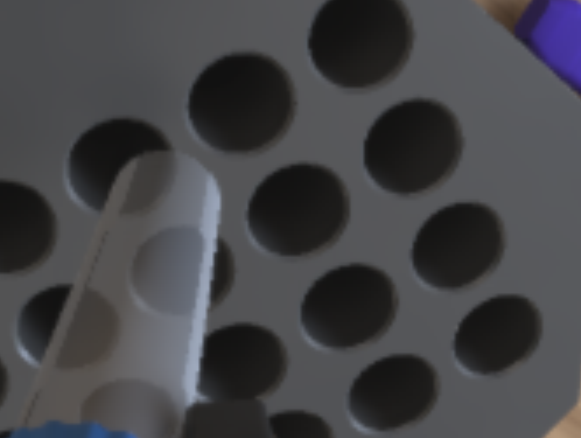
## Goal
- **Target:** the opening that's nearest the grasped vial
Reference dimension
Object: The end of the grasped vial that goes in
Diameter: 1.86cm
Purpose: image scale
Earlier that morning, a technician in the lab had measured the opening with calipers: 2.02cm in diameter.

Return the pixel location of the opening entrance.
(119, 169)

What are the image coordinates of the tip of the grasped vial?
(166, 199)

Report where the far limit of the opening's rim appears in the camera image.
(130, 215)

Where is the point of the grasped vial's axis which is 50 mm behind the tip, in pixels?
(130, 336)

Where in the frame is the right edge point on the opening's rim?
(170, 158)

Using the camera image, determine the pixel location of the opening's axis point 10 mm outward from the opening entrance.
(123, 189)

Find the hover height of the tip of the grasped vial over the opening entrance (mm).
26 mm

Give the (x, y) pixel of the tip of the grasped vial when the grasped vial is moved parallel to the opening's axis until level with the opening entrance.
(151, 146)

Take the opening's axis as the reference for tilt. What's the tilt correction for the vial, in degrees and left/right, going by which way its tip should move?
11° left

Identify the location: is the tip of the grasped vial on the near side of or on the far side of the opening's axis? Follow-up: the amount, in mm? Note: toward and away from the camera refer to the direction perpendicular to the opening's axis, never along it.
near side, 3 mm

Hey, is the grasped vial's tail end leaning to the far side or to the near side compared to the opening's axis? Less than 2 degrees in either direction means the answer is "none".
near side

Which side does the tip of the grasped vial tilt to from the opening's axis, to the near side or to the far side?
far side

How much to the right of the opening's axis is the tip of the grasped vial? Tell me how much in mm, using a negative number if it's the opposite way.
7

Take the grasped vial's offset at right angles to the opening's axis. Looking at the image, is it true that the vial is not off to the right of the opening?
No
